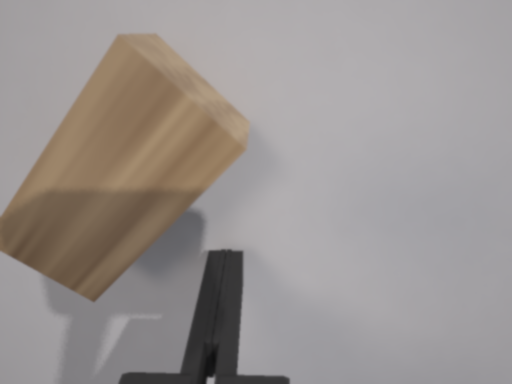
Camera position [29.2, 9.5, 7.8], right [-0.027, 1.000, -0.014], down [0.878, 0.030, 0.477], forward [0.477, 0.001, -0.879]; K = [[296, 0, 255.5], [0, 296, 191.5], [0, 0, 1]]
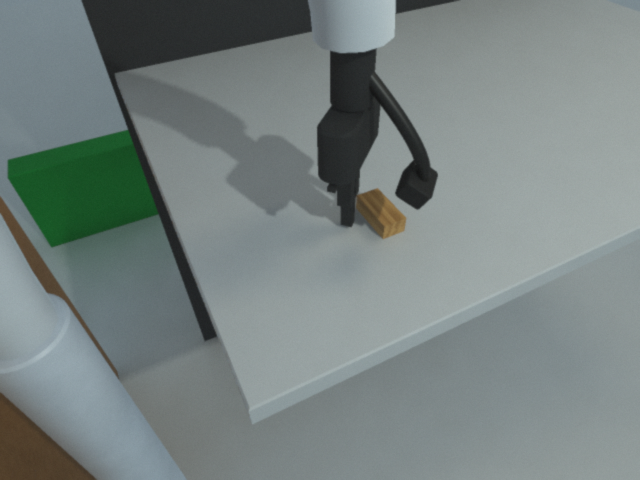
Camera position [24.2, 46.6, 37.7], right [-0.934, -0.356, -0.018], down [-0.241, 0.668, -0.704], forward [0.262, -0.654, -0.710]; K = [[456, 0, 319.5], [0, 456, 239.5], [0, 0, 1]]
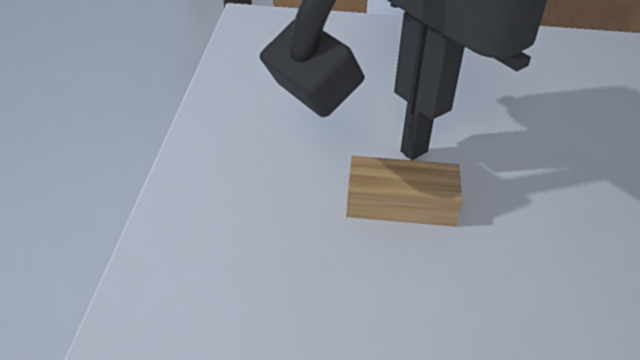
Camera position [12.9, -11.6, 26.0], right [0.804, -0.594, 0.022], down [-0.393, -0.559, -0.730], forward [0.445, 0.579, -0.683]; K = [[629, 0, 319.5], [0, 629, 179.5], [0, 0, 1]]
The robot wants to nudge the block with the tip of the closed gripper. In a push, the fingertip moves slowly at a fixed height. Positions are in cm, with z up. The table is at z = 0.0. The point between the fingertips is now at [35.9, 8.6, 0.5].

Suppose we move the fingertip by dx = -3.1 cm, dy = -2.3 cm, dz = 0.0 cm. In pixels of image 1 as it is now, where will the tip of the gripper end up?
[141, 177]

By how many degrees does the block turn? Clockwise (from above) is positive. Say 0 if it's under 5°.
0

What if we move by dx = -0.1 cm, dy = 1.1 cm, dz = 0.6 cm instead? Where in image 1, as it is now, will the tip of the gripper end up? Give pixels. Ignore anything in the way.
[261, 276]
